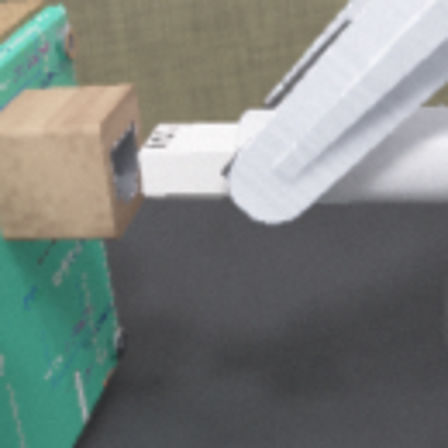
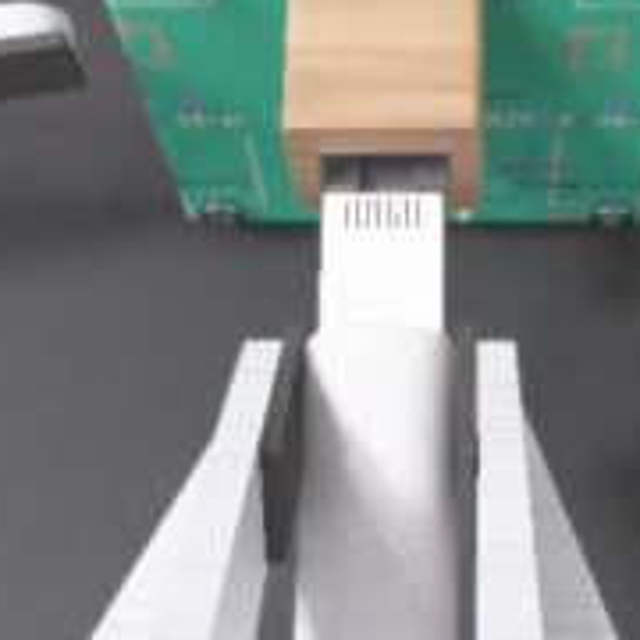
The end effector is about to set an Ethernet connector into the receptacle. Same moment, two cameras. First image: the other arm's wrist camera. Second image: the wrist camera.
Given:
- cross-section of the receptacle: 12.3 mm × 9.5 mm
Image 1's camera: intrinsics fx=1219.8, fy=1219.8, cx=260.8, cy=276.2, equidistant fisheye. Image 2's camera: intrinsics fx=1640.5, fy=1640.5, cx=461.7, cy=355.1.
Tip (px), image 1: (150, 159)
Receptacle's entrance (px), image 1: (125, 160)
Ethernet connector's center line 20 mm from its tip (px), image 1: (277, 156)
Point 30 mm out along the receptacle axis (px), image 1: (316, 155)
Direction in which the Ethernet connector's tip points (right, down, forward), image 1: [-0.98, 0.00, 0.21]
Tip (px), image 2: (384, 206)
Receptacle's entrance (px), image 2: (385, 170)
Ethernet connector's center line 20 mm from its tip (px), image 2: (381, 393)
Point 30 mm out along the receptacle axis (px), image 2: (379, 452)
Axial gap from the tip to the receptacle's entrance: 4.0 mm
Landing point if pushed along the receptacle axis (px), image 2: (385, 170)
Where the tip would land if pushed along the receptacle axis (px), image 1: (125, 160)

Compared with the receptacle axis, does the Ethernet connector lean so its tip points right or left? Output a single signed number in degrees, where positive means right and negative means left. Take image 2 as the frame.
0

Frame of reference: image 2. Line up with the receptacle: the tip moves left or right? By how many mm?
0.0 mm

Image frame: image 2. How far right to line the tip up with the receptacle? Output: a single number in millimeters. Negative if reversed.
0.0
